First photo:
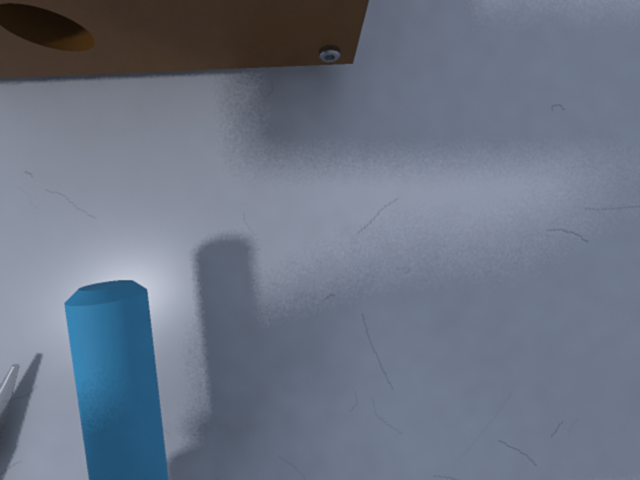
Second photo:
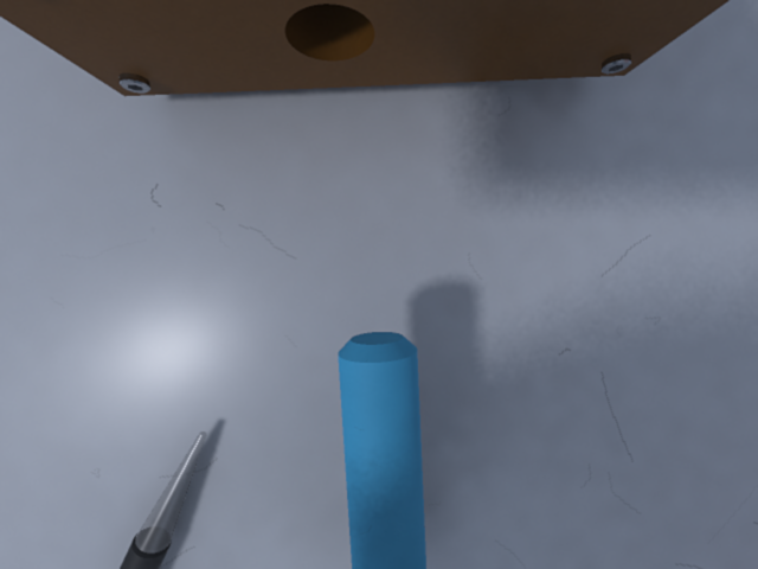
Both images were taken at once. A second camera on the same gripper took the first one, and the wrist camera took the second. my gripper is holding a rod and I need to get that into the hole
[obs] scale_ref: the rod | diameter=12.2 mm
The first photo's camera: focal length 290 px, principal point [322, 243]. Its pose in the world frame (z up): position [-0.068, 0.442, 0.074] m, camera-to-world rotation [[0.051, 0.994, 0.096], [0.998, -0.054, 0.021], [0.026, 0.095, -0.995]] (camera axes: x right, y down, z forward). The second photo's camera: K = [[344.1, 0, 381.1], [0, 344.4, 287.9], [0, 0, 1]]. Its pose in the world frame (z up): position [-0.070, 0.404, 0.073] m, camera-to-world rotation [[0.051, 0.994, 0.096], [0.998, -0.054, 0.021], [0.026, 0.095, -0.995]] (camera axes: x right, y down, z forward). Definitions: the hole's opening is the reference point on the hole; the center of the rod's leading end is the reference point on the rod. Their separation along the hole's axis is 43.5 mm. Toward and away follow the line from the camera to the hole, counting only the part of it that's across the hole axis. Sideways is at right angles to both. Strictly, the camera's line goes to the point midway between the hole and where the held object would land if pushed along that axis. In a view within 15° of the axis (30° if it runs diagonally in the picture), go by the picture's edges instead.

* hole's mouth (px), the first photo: [47, 30]
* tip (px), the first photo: [107, 284]
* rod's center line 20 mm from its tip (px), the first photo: [120, 388]
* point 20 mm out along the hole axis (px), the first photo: [64, 153]
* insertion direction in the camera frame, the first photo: [-0.05, -0.99, -0.10]
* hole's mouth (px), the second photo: [330, 36]
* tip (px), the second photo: [376, 337]
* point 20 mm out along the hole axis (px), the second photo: [339, 182]
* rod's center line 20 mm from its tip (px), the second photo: [383, 460]
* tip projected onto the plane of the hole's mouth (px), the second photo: [360, 36]
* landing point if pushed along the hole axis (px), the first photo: [75, 30]
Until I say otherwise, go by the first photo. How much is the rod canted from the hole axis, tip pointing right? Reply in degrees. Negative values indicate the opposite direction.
0
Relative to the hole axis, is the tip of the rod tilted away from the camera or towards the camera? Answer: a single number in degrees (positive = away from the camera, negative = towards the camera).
0
